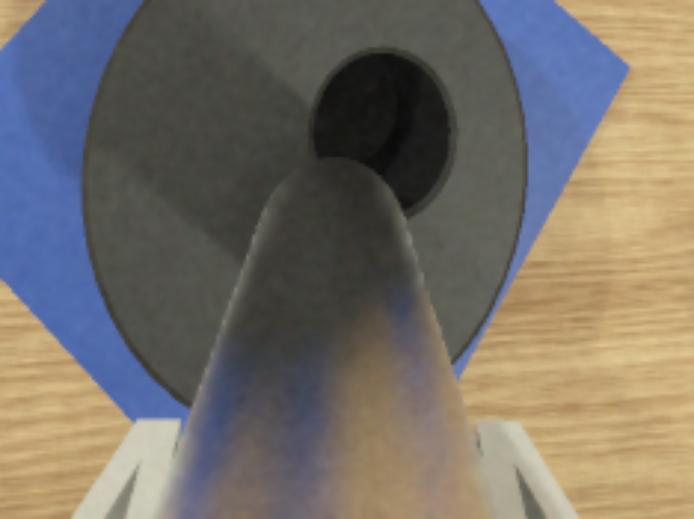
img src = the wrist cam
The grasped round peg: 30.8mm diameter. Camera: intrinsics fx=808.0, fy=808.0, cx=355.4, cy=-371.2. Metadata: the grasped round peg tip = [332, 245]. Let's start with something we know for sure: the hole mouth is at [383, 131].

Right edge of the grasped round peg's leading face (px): [398, 244]
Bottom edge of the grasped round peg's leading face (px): [331, 329]
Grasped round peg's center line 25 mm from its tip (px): [331, 283]
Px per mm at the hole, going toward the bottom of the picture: 5.2
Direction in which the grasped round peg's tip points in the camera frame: [-0.02, 0.42, 0.91]
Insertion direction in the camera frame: [-0.14, 0.42, 0.90]
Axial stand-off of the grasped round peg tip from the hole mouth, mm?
Can't tell exactly when looking along the axis: roughly 6 to 28 mm. A side view would help.
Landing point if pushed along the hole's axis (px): [325, 230]
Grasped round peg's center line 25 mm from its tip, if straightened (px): [348, 283]
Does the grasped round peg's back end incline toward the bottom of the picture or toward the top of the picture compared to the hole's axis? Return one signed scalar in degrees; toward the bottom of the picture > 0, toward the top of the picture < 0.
0.0
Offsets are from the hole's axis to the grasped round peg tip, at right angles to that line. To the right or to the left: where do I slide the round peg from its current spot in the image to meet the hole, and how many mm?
To the right, 13.0 mm
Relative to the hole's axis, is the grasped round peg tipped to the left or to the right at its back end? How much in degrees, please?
7.1 deg left
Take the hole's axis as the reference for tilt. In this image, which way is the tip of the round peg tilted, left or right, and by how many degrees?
Right, 7.1 degrees
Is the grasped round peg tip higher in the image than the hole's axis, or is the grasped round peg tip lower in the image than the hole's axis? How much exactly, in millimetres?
17.9 mm lower
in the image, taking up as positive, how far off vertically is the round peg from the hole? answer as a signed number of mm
-17.9 mm
